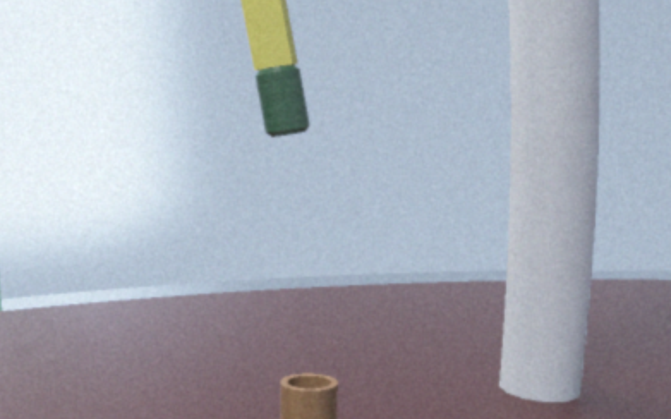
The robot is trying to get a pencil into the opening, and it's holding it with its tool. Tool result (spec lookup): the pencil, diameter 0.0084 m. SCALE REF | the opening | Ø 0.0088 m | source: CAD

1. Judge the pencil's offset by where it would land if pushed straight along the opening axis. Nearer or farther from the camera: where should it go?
farther

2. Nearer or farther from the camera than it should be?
nearer

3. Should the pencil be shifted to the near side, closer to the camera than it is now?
No

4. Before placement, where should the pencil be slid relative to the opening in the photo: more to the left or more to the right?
It should be slid more to the right.

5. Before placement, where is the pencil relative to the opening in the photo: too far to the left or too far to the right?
It's too far to the left.

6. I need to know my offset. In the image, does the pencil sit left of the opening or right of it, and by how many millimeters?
Left of it, 3.6 mm

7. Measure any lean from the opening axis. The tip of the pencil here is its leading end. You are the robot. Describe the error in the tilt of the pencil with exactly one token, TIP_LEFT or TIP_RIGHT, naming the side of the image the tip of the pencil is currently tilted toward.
TIP_RIGHT

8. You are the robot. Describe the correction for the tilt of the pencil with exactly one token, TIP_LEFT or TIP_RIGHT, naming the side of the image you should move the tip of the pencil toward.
TIP_LEFT

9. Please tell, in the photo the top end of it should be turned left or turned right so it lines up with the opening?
right
